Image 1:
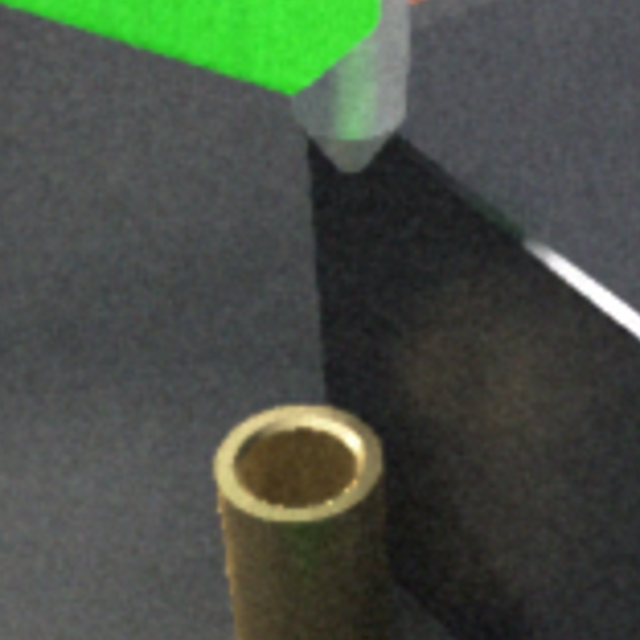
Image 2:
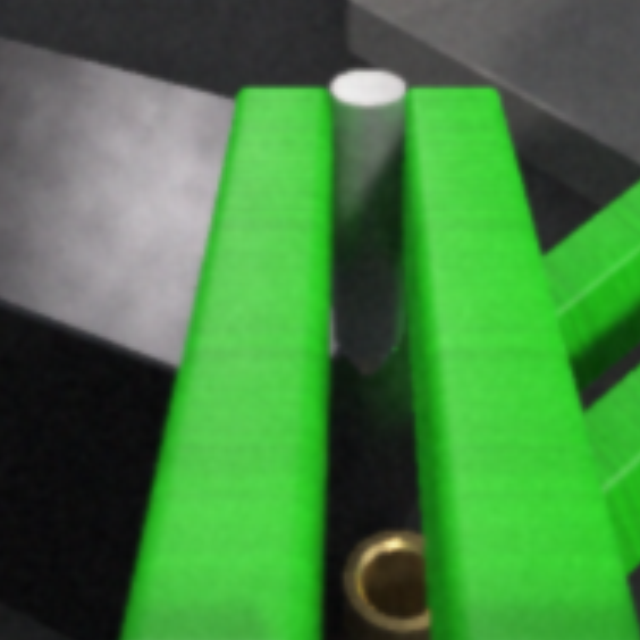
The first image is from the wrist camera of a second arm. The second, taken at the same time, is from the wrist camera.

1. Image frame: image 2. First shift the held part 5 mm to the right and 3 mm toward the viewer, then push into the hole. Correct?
Yes. It's already straight, so go ahead.
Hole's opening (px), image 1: x=299, y=461
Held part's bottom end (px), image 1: x=350, y=165
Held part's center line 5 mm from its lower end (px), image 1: x=349, y=106
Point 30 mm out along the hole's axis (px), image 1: x=272, y=150
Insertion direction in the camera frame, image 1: [-0.01, 0.78, 0.63]
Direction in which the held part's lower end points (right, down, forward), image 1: [-0.04, 0.79, 0.61]
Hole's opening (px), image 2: x=400, y=578
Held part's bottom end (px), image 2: x=367, y=369
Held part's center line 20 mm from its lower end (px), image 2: x=368, y=216
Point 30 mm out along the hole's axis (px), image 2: x=411, y=368
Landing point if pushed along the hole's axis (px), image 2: x=360, y=553
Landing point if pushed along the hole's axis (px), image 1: x=364, y=438

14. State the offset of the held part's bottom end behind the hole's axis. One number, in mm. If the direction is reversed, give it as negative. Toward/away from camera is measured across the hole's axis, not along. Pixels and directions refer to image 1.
2

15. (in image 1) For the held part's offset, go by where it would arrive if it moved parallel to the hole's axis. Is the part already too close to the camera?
No
